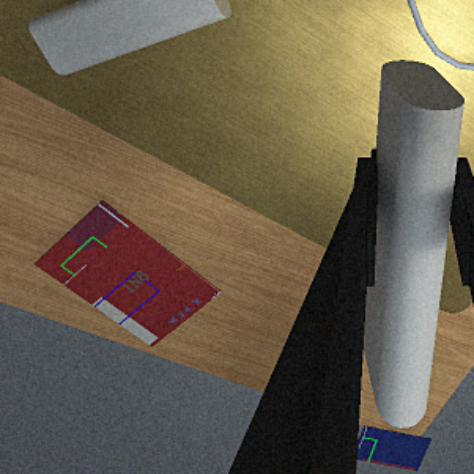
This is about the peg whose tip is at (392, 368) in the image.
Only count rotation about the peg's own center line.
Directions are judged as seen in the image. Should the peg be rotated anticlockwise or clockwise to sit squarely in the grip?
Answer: Clockwise

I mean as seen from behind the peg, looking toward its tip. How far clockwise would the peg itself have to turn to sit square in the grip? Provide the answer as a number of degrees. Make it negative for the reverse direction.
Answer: 15.3

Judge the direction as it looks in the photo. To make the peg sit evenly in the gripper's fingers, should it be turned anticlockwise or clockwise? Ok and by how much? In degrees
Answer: 15.3 degrees clockwise

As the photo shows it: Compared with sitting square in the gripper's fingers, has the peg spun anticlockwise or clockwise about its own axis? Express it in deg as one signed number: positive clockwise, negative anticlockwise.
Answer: -15.3
